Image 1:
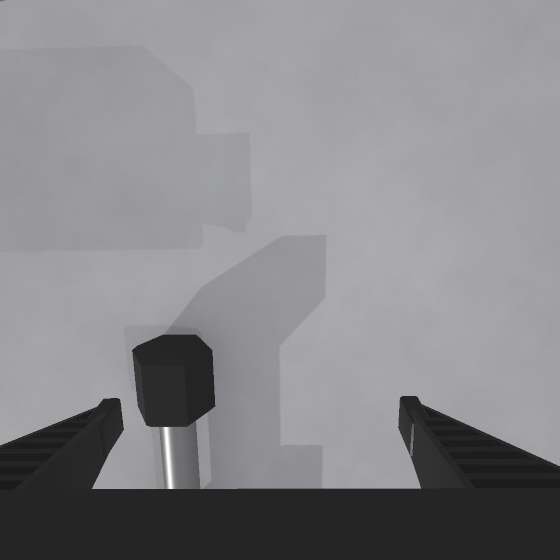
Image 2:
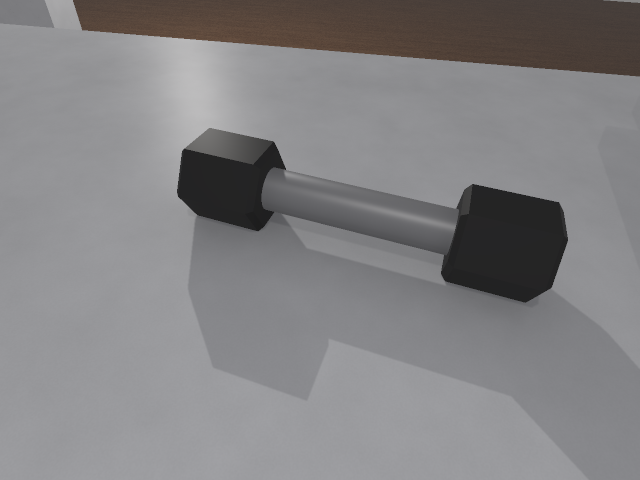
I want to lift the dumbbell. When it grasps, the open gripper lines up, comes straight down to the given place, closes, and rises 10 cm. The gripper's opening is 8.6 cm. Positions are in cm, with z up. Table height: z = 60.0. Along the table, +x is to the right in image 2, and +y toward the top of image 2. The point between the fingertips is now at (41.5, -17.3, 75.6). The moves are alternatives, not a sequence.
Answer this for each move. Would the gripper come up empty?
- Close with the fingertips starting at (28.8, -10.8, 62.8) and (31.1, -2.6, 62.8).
Yes
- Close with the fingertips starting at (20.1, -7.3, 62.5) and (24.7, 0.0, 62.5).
Yes
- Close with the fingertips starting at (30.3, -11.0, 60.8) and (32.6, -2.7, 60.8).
No
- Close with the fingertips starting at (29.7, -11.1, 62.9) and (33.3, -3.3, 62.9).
Yes
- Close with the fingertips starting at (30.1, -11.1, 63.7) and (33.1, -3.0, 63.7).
Yes
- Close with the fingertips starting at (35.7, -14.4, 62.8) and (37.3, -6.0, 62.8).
Yes
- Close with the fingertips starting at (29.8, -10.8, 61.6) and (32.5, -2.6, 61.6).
No
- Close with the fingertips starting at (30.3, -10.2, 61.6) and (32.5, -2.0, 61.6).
No
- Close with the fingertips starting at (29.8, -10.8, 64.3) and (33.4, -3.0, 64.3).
Yes
